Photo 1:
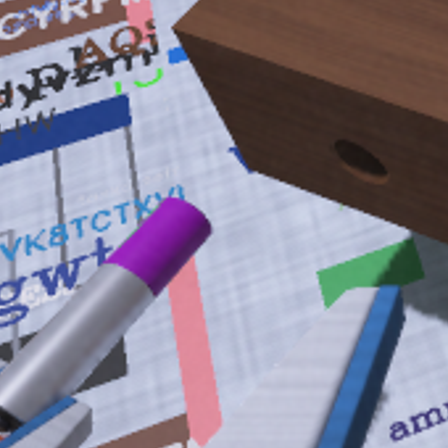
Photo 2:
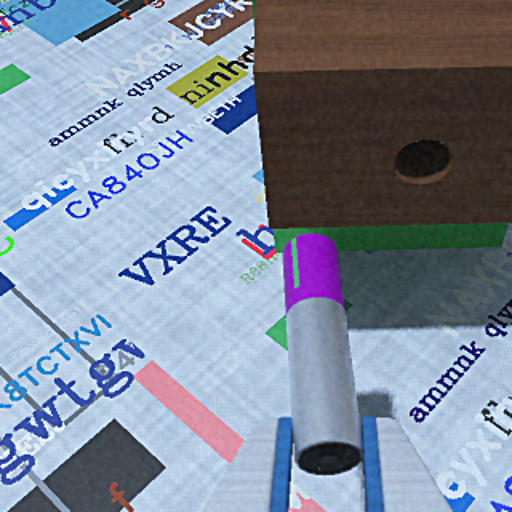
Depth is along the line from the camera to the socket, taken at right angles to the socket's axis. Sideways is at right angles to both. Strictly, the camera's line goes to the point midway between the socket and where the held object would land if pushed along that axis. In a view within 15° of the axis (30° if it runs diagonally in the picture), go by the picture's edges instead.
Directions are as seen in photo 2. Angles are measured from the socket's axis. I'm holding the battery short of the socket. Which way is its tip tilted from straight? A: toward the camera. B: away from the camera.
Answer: B
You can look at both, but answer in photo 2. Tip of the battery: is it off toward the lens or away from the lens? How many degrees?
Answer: Away from the lens, 6°
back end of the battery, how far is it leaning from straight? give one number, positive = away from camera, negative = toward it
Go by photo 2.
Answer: -6°
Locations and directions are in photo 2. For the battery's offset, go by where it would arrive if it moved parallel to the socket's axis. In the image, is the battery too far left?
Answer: Yes
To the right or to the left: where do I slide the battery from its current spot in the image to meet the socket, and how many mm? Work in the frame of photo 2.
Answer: To the right, 23.7 mm
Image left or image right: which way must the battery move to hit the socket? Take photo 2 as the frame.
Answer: Image right
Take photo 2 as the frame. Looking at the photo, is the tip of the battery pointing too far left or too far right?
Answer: It's pointing too far left.
